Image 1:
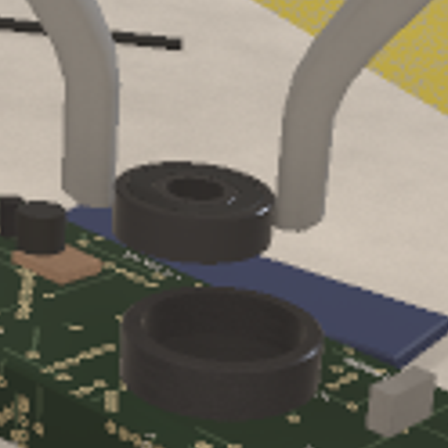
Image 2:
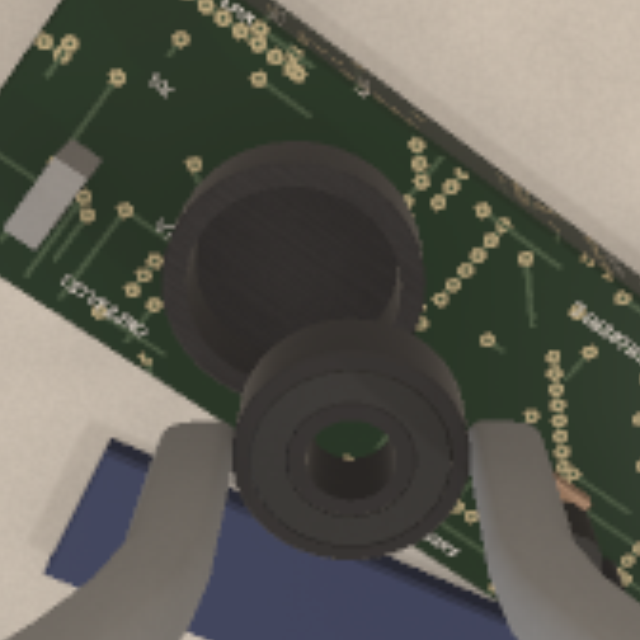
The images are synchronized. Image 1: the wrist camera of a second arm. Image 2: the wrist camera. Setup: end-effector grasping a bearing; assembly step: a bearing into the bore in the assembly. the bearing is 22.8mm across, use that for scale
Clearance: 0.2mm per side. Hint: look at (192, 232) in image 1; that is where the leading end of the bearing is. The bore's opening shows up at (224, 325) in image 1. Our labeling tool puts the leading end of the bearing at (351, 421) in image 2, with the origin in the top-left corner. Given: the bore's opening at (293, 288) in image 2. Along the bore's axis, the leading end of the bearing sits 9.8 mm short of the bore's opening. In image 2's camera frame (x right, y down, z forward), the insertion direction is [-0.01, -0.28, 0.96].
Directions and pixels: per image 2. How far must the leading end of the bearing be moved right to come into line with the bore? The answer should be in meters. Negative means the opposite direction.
-0.007
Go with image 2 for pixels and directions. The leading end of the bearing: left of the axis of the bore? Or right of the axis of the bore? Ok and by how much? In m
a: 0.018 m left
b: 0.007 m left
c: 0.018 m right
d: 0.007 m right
d
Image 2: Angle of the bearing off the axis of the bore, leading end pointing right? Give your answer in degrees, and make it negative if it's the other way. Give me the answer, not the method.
0
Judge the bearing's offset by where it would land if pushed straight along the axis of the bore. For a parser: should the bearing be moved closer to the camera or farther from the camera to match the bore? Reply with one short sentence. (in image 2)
It should be moved closer to the camera.
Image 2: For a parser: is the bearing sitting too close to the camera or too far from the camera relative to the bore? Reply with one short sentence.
It is too far from the camera.
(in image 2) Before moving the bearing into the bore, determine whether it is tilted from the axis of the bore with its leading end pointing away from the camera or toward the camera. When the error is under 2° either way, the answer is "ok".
ok
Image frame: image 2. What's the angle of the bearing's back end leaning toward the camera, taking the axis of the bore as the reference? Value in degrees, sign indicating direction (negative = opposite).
0
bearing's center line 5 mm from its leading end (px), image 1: (194, 201)
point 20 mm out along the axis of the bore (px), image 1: (235, 199)
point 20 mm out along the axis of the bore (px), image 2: (279, 381)
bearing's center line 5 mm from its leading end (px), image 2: (351, 448)
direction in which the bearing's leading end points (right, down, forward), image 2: [-0.01, -0.28, 0.96]
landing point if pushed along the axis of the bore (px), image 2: (352, 373)
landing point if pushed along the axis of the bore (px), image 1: (188, 292)
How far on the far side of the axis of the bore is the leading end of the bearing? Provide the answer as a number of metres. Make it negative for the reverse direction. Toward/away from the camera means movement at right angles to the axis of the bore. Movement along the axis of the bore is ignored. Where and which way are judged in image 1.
0.011
